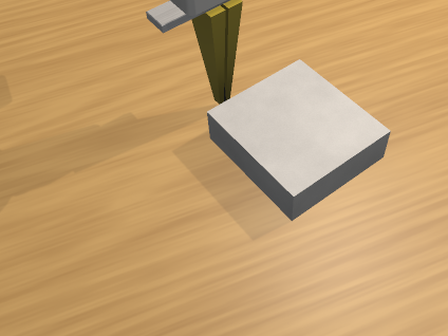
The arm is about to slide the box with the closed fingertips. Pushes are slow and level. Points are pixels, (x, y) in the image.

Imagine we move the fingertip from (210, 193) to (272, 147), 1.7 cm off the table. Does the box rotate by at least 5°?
No.

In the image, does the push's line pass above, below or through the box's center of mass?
Through it

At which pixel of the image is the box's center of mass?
(296, 134)

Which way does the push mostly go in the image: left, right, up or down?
right
